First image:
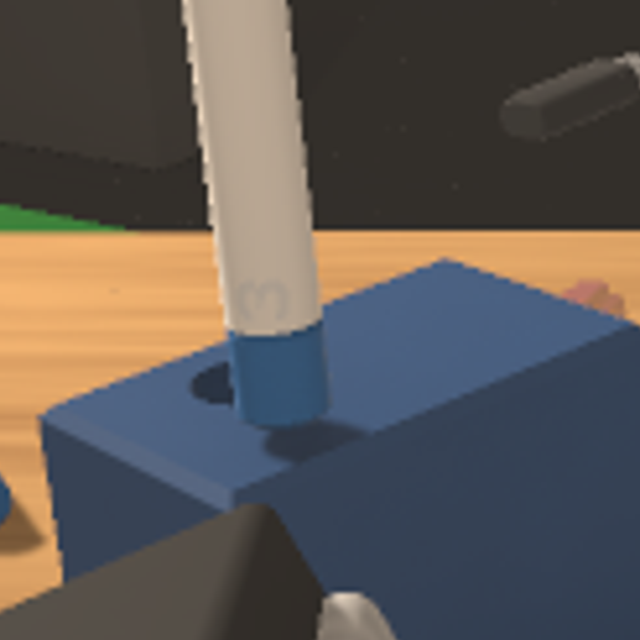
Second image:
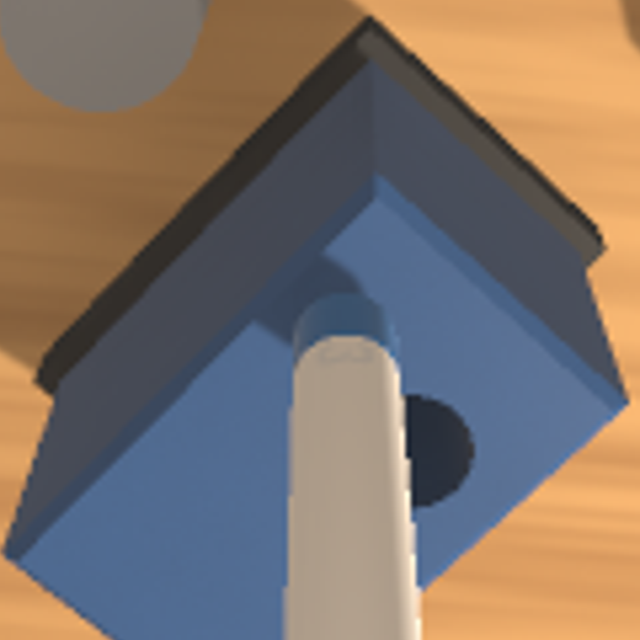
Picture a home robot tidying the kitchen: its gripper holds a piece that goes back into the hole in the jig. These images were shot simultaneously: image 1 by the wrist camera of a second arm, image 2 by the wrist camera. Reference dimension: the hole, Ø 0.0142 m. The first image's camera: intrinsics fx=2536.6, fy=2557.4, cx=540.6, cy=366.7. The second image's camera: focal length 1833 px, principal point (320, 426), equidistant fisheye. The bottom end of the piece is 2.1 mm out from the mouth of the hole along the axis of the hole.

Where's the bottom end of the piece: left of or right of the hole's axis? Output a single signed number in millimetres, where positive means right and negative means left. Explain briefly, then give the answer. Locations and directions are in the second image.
Leading end at (344, 335), hole at (410, 452)
Gap along the axis ≈ 2.1 mm
Pushed straight in, it lands at (345, 327)
Its miss has a component of 61.2 px left
Scale that way ≈ 9.06 px/mm
Offset = 61.2 / 9.06 = 6.8 mm
=> -6.8
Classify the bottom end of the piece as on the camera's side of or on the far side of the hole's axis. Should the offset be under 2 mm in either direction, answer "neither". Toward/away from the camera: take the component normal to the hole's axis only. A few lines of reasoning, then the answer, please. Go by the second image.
The second image: leading end at (344, 335), hole at (410, 452)
The first image: leading end at (285, 415), hole at (248, 380)
Let g be the gap along the axis, d the offset away from the second image's camera, and s the offset to the right in the second image
s ≈ -6.8 mm
In the second image it looks -13.1 mm out along the axis: 0.44 g + 0.9 d + 0.03 s = -13.1
In the first image it looks -4.4 mm out along the axis: 0.92 g + 0.38 d + 0.07 s = -4.4
Solving: g = 2.1 mm, d = -15.3 mm
=> camera's side
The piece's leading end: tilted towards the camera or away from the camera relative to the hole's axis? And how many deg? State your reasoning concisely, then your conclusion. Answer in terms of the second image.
Leading end at (344, 335)
50 mm back along its center line: (351, 588)
If it were straight, that would be at (343, 567)
The difference has a component of 22.0 px away from the camera
At about 10.37 px/mm, that's 22.0 / 10.37 = 2.1 mm
Its tail end leans asin(2.1 / 50) = 2° that way, so its leading end points towards the camera
=> 2° towards
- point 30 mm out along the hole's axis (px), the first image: (219, 139)
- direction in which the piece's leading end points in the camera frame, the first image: [0.08, 0.93, 0.35]
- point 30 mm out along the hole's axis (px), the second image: (419, 588)
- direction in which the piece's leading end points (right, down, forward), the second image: [0.00, -0.47, 0.88]
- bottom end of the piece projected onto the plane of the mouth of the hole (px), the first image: (287, 432)
